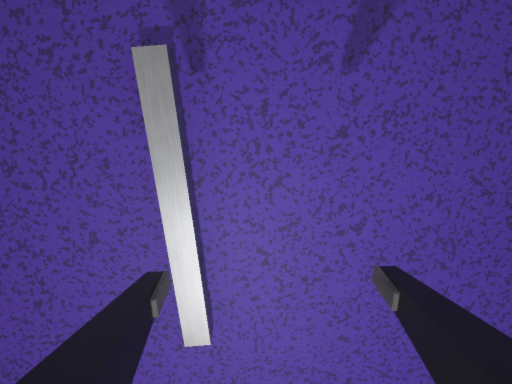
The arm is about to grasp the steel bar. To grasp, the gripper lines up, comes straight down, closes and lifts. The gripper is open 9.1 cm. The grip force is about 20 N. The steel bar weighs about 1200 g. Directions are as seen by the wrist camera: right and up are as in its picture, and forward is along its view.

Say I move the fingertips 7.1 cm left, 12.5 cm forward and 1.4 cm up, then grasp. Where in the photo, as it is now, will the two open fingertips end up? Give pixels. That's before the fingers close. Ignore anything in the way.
[127, 220] and [234, 218]

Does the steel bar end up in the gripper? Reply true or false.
true

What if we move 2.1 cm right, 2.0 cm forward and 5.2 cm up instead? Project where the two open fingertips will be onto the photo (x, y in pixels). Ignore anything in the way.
[221, 166] and [397, 163]

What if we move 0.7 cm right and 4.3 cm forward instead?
[202, 257] and [356, 254]

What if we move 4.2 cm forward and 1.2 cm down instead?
[190, 278] and [345, 274]
